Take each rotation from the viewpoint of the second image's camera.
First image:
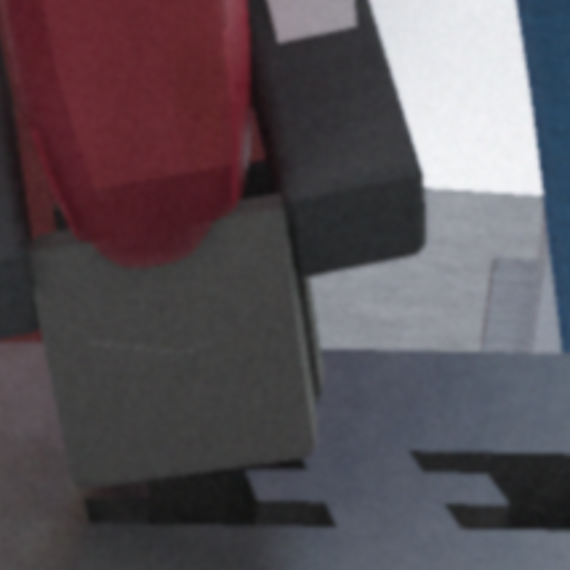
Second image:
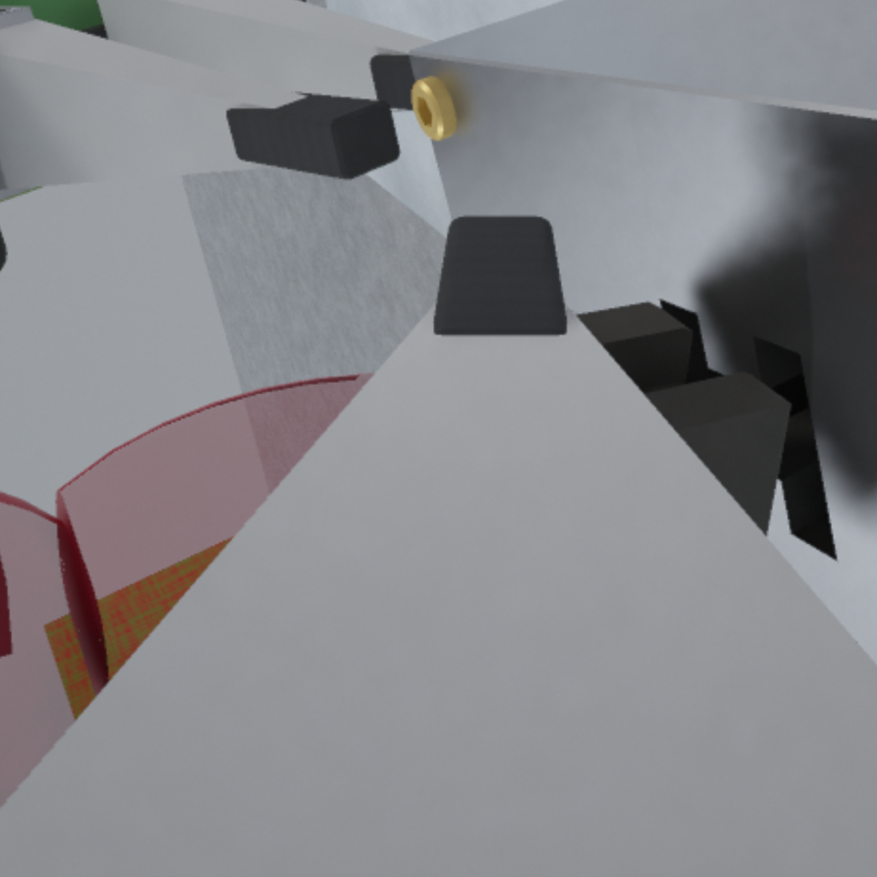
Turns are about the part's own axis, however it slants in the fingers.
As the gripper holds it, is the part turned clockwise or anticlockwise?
clockwise
